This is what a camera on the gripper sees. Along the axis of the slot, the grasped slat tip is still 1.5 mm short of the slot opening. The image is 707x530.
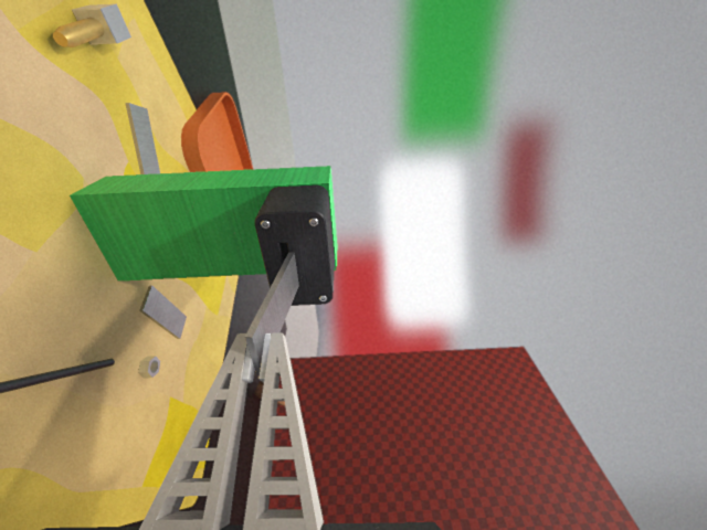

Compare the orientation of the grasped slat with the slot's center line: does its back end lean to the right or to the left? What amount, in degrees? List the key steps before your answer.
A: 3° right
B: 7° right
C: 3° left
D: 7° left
Leading end at (294, 269)
50 mm back along its center line: (259, 345)
If it were straight, that would be at (276, 345)
The difference has a component of 17.0 px to the left
At about 2.71 px/mm, that's 17.0 / 2.71 = 6.3 mm
Its back end leans asin(6.3 / 50) = 7° that way, so its leading end points to the right
Answer: D
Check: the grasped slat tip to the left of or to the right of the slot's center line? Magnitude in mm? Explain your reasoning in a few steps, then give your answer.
Leading end at (294, 269), slot at (286, 261)
Gap along the axis ≈ 1.5 mm
Pushed straight in, it lands at (294, 267)
Its miss has a component of 9.5 px to the right
Scale that way ≈ 2.0 px/mm
Offset = 9.5 / 2.0 = 4.8 mm
Answer: 4.8 mm right
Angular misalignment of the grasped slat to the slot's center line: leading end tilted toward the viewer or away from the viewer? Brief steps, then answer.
If it were straight, the grasped slat would be seen about 36° from end-on
It's seen about 39° from end-on
Its back end leans 39 - 36 = 3° away from the viewer, so its leading end points toward the viewer
Answer: toward
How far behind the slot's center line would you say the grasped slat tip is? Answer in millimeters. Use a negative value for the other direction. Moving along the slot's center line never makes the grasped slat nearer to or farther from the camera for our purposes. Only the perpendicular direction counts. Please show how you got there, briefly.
Leading end at (294, 269), slot at (286, 261)
Gap along the axis ≈ 1.5 mm
Pushed straight in, it lands at (294, 267)
Its miss has a component of 3.6 px away from the viewer
Scale that way ≈ 1.6 px/mm
Offset = 3.6 / 1.6 = 2.2 mm
Answer: 2.2
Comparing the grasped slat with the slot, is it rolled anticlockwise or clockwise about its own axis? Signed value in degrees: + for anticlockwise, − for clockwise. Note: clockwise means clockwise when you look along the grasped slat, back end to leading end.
-1
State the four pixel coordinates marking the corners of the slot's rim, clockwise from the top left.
(279, 243), (286, 243), (293, 278), (286, 278)
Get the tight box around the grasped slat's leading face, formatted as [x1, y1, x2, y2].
[289, 252, 299, 285]
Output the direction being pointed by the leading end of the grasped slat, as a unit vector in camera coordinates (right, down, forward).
[0.10, -0.55, 0.83]
